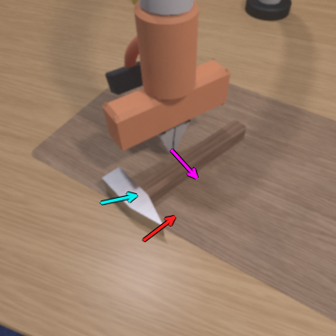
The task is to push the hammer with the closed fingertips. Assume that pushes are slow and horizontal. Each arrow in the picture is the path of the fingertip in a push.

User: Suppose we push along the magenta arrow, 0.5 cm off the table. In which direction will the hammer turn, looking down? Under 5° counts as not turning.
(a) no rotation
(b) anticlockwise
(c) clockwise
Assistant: c
